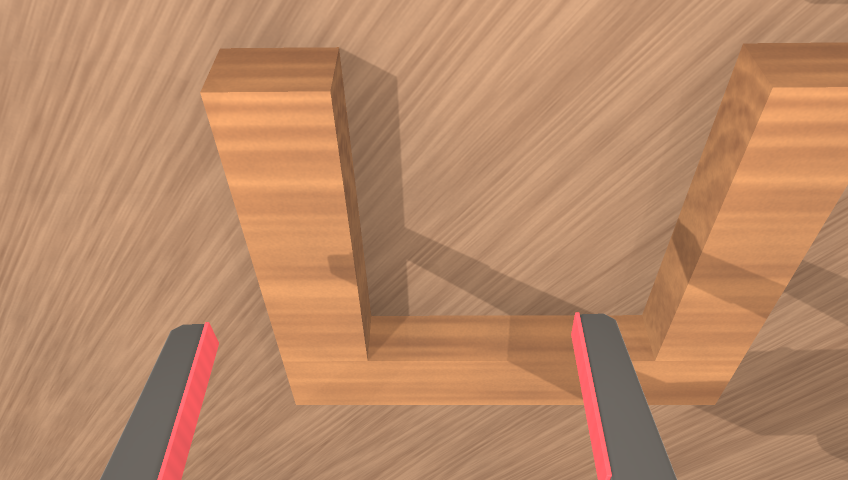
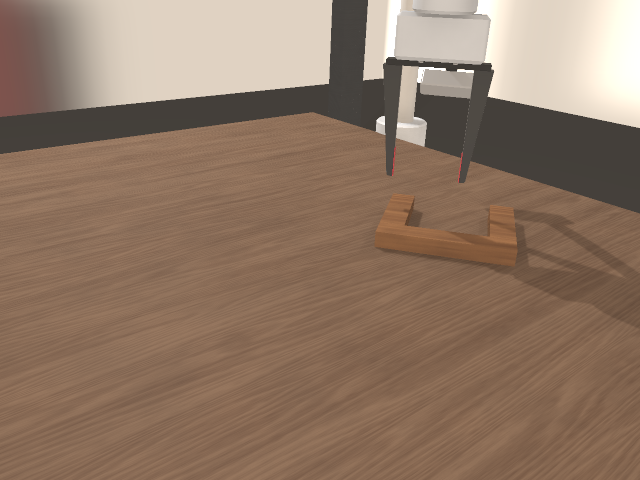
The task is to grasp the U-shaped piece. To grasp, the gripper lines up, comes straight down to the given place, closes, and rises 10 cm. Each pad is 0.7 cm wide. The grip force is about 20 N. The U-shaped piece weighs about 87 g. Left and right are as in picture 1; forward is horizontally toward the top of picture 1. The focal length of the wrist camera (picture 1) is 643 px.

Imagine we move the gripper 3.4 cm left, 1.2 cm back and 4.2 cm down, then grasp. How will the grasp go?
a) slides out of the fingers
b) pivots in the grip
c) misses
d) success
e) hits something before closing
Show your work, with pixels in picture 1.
Open fingertips: (131, 224) and (404, 215)
Their height above the table: 0.8 cm
Way in: clear.
The fingers overlap it by 0.9 cm from their tips.
Width at the pads: 2.5 cm
Once gripped, the pads press on it head-on.
Weight: about 87 g
Center of mass: (514, 292), 6.1 cm horizontally from the middle of where it's gripped
The pads can hold that.
Answer: d

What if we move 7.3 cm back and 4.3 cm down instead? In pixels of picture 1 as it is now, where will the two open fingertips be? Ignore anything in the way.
(297, 357) and (514, 352)

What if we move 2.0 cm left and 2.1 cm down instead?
(148, 255) and (467, 245)

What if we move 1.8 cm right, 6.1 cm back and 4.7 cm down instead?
(348, 325) and (573, 319)

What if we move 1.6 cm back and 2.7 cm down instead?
(255, 283) and (544, 274)
